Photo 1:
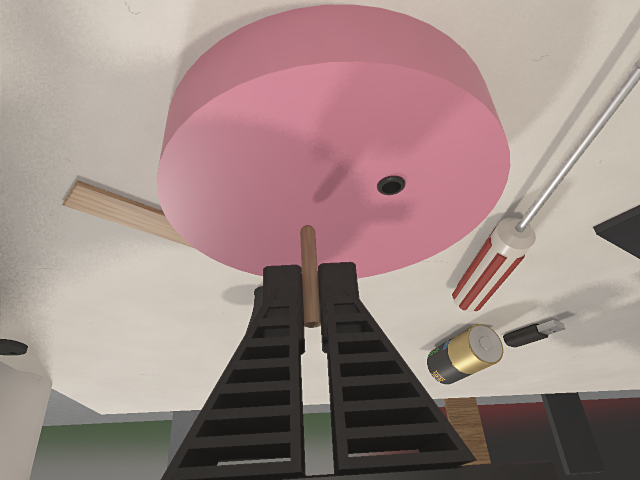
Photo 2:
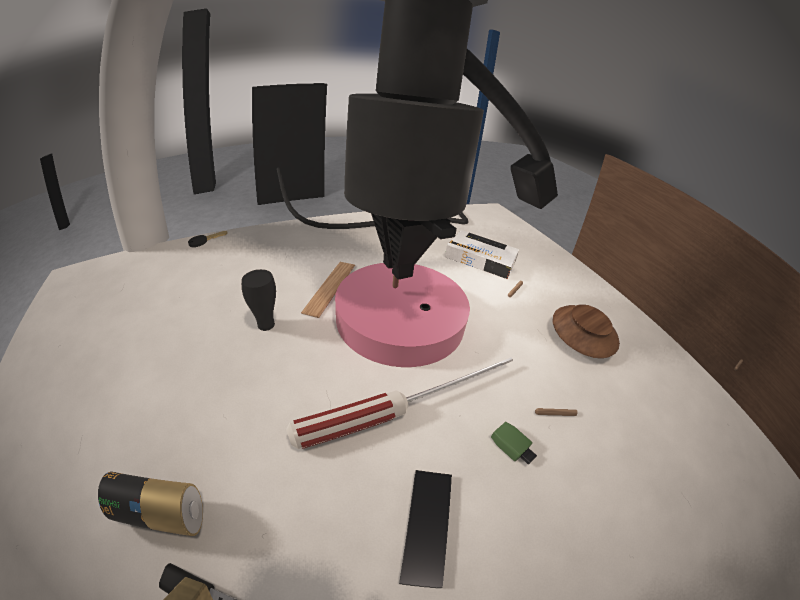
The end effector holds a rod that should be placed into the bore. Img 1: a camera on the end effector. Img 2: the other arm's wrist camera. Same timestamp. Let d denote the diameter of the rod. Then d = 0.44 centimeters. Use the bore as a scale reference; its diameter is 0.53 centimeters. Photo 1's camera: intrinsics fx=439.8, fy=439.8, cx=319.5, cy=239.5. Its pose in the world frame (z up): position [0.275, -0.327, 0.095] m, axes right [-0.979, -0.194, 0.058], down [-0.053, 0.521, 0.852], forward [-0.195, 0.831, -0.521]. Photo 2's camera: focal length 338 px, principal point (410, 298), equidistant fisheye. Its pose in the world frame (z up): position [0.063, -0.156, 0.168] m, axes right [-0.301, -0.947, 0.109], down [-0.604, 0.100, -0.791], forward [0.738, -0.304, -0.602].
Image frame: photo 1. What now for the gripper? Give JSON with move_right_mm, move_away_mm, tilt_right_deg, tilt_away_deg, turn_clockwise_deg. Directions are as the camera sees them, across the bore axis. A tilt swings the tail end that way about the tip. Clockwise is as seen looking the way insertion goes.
{"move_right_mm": 24.9, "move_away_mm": -9.5, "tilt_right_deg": 0, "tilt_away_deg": 0, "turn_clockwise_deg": 0}
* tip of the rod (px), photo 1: (307, 226)
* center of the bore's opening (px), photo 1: (391, 187)
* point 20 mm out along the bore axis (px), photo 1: (402, 250)
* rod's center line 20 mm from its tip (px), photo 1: (310, 288)
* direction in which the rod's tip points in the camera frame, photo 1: [-0.06, -0.85, 0.52]
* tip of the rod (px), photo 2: (395, 287)
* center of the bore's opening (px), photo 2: (425, 306)
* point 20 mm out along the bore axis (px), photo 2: (429, 283)
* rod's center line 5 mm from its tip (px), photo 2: (395, 282)
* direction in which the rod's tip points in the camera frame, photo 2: [-0.11, 0.79, 0.60]
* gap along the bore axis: 3.2 mm
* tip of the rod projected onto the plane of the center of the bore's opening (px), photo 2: (394, 291)
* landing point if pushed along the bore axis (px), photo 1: (306, 217)
